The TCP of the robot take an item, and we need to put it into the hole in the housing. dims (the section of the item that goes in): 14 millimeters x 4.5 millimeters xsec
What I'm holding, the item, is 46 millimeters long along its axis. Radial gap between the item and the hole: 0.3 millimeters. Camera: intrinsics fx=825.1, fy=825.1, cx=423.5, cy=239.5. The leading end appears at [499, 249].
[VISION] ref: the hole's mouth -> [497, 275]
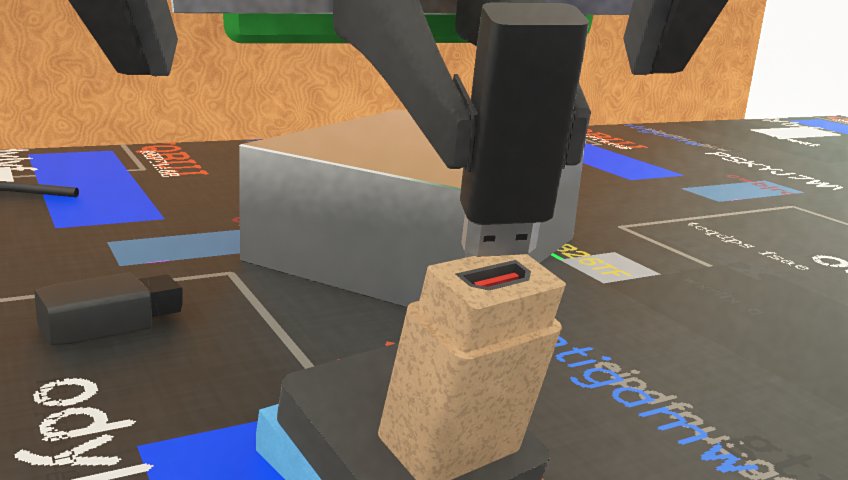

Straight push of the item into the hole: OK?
Not yet. Tilt the item's rear end 6.1 degrees right and 7.9 degrees away from the camera, pivoting on its leading end. Roll it 26.1 degrees counterclockwise, as seen from its rear end. Shift the item 1.1 mm right and 3.6 mm away from the camera. Then push it straight in.

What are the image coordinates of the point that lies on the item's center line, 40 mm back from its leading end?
[529, 49]

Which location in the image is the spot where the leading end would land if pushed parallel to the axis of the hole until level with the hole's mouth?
[490, 283]

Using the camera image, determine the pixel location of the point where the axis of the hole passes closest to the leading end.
[507, 242]
